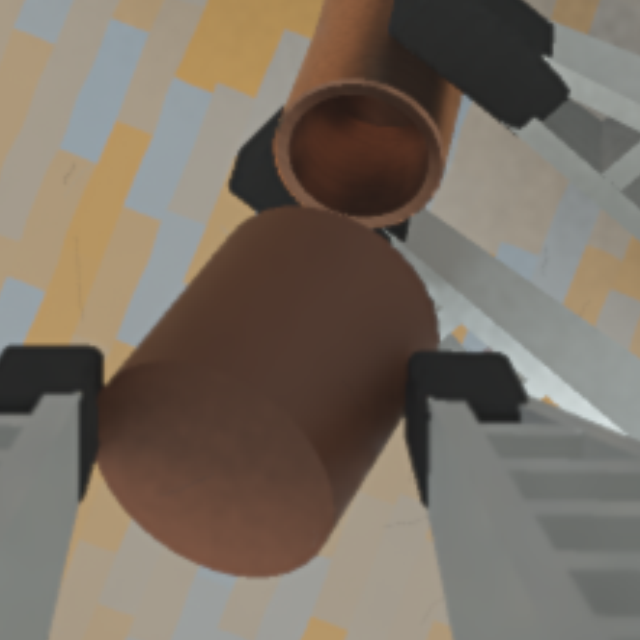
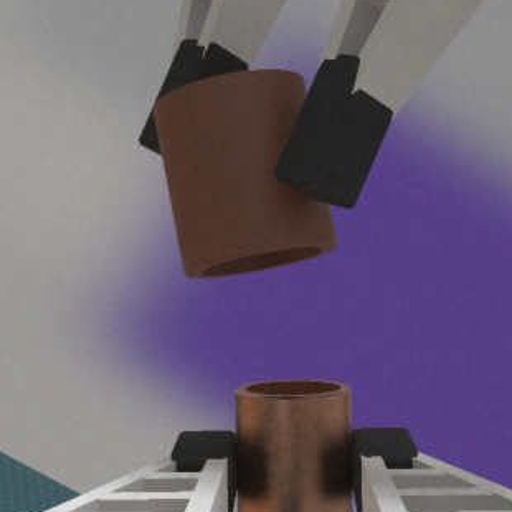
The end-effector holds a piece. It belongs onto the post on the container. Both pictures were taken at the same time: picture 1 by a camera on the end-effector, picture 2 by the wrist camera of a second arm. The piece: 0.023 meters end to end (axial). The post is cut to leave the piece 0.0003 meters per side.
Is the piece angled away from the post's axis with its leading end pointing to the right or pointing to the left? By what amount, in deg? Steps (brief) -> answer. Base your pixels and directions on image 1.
Leading end at (326, 308)
20 mm back along its center line: (226, 447)
If it were straight, that would be at (282, 451)
The difference has a component of 55.0 px to the left
At about 12.73 px/mm, that's 55.0 / 12.73 = 4.3 mm
Its back end leans asin(4.3 / 20) = 12° that way, so its leading end points to the right
Answer: 12° right
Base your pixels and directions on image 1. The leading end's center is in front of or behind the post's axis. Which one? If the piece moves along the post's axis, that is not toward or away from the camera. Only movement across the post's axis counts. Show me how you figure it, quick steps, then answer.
Image 1: leading end at (326, 308), post at (358, 157)
Image 2: leading end at (261, 261), post at (292, 387)
Let g be the gap along the axis, d the offset away from image 1's camera, and s the offset to the right in image 1
s ≈ 1.3 mm
In image 1 it looks 13.4 mm out along the axis: 0.52 g + 0.85 d - 0.01 s = 13.4
In image 2 it looks 17.0 mm out along the axis: 0.99 g - 0.06 d - 0.13 s = 17.0
Solving: g = 17.6 mm, d = 5.0 mm
Answer: behind
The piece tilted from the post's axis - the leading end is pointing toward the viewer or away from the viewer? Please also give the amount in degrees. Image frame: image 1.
5° toward
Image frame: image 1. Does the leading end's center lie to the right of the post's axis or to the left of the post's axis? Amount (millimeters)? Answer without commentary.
1.3 mm right
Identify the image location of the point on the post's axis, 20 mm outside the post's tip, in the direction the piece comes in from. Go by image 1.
(321, 274)
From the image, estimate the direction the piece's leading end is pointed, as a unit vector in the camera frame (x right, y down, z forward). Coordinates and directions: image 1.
[0.44, -0.49, 0.75]
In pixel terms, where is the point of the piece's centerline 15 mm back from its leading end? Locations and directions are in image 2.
(240, 154)
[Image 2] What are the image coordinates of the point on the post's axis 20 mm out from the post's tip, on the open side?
(290, 243)
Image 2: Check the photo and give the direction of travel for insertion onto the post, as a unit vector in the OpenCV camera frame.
[0.02, 1.00, 0.07]
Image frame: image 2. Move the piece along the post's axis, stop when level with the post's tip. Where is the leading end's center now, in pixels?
(264, 391)
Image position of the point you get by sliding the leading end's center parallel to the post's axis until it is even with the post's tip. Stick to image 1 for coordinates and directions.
(358, 203)
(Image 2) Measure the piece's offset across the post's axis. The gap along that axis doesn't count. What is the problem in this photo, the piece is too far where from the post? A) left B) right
A
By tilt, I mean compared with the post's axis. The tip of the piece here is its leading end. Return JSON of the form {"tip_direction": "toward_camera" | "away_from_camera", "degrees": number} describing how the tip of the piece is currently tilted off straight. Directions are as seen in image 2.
{"tip_direction": "toward_camera", "degrees": 9}
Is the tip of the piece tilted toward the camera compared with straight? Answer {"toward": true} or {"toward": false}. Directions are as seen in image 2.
{"toward": true}
